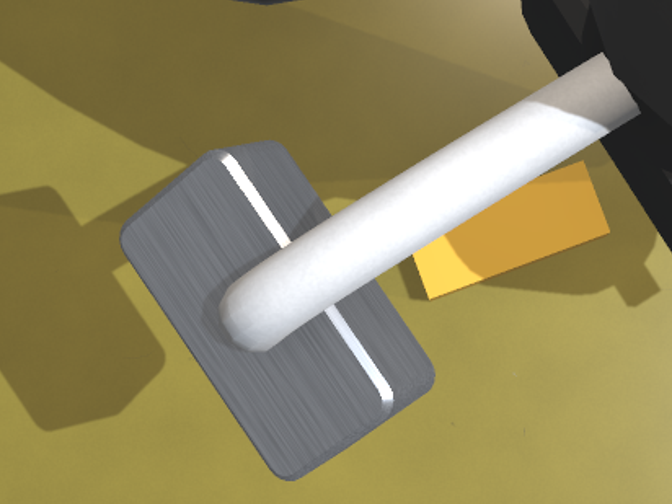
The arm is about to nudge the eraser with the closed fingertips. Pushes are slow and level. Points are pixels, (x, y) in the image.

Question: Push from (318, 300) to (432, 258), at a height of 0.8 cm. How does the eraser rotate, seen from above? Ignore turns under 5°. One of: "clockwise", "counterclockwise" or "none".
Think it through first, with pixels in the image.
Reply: In the image, it goes mostly right.
The center of mass is at (506, 231).
The push's line passes through the center of mass.
Pushing right, through the center of mass, slides it with almost no turn.
Answer: none
